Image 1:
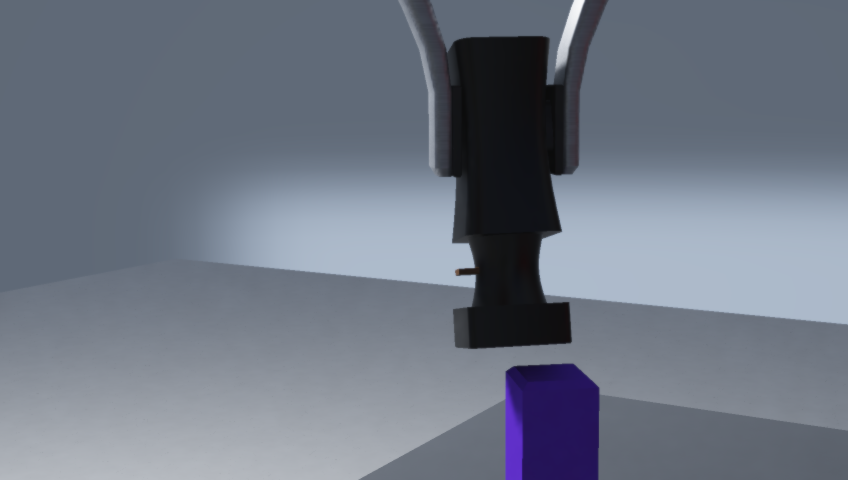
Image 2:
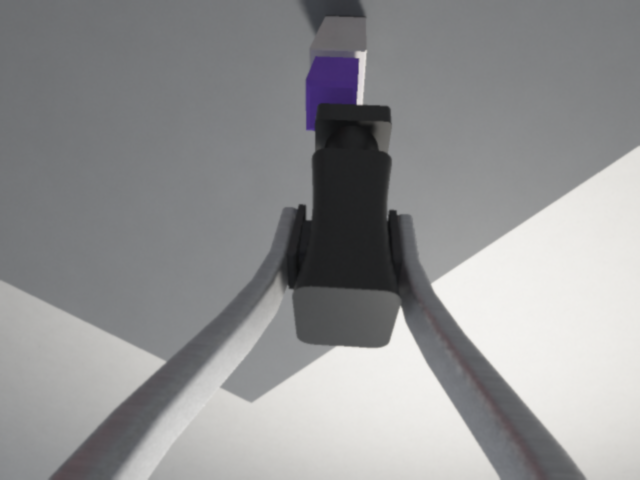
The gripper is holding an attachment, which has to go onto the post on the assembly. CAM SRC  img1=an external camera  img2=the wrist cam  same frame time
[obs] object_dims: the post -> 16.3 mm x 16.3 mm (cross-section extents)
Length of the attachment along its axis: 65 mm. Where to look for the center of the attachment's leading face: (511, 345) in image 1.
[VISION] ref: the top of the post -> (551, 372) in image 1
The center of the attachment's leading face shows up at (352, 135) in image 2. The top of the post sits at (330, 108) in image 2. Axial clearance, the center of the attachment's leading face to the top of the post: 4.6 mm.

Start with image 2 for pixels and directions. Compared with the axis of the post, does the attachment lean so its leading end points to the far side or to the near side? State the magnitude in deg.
Near side, 13 degrees
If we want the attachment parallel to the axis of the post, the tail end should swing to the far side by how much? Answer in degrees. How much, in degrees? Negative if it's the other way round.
-13
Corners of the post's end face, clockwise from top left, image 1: (513, 365), (573, 363), (590, 379), (527, 382)
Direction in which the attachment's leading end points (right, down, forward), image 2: [0.07, -0.76, 0.65]
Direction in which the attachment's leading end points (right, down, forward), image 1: [0.05, 1.00, -0.08]
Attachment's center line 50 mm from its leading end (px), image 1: (498, 118)
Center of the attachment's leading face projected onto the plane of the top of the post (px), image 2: (352, 129)
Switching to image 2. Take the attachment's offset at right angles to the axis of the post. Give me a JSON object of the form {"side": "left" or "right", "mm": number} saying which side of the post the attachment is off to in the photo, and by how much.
{"side": "right", "mm": 8}
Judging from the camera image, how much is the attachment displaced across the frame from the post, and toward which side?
8 mm toward the right
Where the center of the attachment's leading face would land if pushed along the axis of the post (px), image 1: (511, 366)
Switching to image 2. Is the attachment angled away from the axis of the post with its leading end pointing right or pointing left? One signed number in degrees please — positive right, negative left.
-2
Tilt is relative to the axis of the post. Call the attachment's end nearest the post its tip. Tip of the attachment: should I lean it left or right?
Right.
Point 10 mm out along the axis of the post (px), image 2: (328, 120)
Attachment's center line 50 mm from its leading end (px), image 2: (346, 262)
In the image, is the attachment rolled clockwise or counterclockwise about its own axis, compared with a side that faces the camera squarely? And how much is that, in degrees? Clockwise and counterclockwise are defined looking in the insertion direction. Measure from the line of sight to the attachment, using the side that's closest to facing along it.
Clockwise, 1 degree
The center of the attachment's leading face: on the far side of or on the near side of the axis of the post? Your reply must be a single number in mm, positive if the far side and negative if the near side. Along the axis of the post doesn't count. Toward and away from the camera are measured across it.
6
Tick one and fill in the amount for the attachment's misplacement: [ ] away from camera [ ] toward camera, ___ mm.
Away from camera, 6 mm
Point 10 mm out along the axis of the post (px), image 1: (551, 326)
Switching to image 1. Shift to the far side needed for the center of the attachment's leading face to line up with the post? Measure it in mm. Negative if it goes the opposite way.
-5
